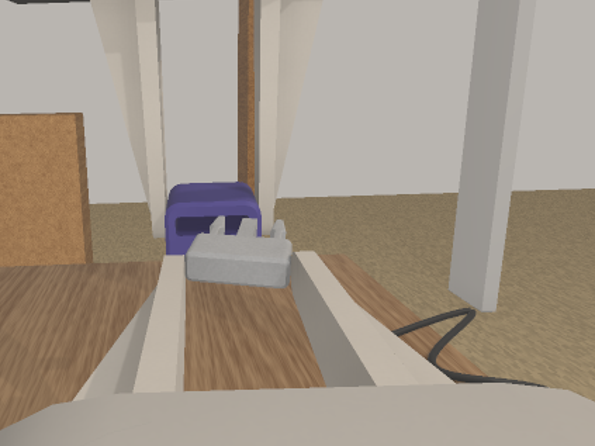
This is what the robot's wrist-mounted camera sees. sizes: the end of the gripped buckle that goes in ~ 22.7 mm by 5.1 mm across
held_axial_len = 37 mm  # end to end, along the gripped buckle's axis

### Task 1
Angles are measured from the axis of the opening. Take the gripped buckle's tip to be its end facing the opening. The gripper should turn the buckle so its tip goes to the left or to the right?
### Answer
So the tip goes to the left.
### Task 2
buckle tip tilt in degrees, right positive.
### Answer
10.8
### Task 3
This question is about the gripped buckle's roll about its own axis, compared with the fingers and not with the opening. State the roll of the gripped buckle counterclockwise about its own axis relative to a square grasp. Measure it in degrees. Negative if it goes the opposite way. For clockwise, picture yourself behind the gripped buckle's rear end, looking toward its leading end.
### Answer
-2.2
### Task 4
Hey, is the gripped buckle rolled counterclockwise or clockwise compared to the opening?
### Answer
clockwise
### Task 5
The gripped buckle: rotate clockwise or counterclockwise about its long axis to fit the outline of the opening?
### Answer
counterclockwise
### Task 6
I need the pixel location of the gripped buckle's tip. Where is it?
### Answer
(250, 225)
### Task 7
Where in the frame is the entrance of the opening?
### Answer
(212, 225)
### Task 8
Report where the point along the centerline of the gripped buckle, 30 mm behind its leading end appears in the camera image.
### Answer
(239, 260)
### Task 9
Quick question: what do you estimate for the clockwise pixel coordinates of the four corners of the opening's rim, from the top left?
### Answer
(175, 217), (249, 214), (249, 234), (175, 236)
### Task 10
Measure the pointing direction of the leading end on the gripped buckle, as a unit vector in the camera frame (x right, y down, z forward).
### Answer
[0.19, -0.32, 0.93]
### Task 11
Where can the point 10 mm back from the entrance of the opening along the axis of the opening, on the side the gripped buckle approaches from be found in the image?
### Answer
(213, 235)
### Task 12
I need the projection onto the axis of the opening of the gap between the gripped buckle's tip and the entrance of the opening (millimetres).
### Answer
6 mm
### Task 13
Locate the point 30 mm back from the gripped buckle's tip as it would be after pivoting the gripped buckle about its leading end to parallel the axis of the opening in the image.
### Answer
(261, 260)
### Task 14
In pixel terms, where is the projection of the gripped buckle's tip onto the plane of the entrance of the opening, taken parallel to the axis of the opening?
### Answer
(248, 220)
